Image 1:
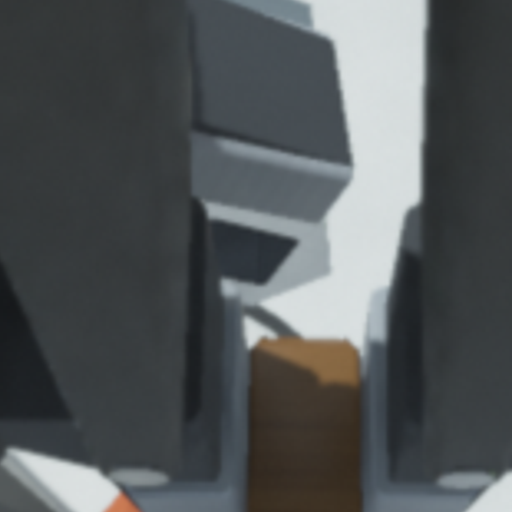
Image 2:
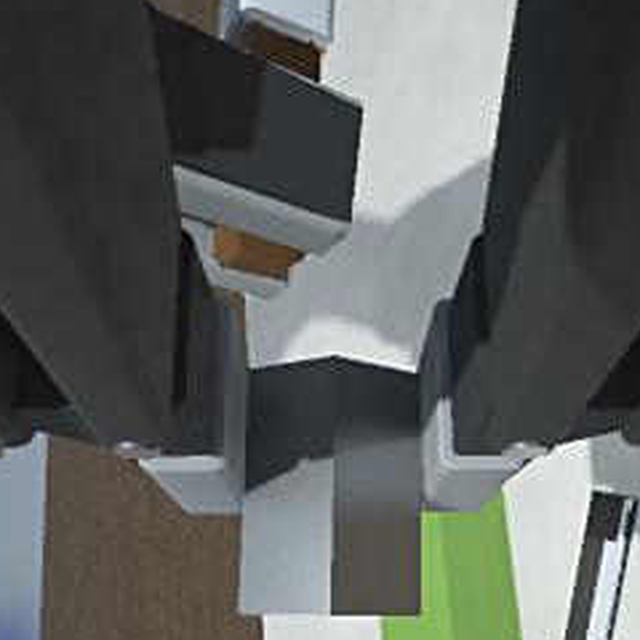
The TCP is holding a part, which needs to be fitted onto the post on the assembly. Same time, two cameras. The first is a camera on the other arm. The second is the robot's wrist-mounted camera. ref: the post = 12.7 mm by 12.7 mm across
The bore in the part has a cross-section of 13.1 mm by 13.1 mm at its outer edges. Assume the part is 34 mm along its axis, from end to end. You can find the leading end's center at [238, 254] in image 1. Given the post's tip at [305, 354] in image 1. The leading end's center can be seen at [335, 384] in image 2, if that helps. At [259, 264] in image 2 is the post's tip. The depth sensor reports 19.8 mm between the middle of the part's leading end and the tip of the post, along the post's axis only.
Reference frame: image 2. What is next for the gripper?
Tilt the part's tail end 3° away from the camera, pivoting on its leading end. Turn it 25° clockwise, as seen from its tail end. Shift the part 0.0127 m left and 0.0049 m away from the camera. Then guide it straight on.
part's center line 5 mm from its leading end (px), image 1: [237, 222]
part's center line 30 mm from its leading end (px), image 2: [331, 584]
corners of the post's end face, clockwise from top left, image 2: [238, 245], [303, 261], [279, 282], [218, 268]
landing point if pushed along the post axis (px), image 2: [341, 259]
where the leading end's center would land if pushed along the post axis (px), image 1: [234, 388]

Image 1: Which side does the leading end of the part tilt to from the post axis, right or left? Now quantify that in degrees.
right, 3°
